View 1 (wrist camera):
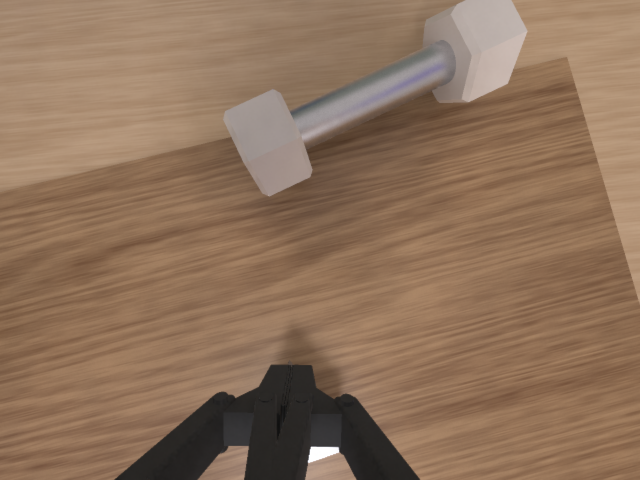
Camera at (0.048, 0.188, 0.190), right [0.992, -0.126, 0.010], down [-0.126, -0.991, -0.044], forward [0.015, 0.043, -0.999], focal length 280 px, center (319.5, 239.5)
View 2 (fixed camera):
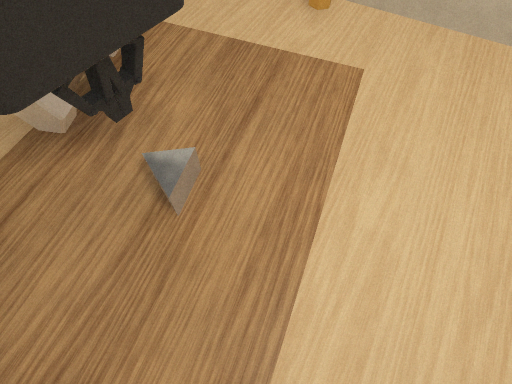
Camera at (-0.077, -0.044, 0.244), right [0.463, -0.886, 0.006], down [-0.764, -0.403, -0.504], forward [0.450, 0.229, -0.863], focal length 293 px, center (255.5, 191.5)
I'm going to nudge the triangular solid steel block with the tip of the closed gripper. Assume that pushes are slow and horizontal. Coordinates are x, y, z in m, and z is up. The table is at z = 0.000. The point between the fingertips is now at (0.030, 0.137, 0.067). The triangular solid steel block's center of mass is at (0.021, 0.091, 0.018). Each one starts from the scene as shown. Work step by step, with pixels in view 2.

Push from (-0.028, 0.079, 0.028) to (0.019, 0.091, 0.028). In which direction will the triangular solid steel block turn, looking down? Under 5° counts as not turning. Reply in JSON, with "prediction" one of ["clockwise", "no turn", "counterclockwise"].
Center of mass: (173, 176)
Path: (146, 219) to (169, 171)
The line of the push goes through the center of mass.
The fingertip meets that side 42° from head-on, so it slides along it, and the force ends up right of the center of mass.
That turns it counterclockwise.
Answer: {"prediction": "counterclockwise"}

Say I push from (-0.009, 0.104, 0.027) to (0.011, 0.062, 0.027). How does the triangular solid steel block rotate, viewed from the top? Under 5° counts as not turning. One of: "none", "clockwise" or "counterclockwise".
Center of mass: (173, 176)
Path: (138, 189) to (191, 191)
Looking along the push, its line passes 0.021 m right of the center of mass.
Pushing on the right turns it counterclockwise.
Answer: counterclockwise
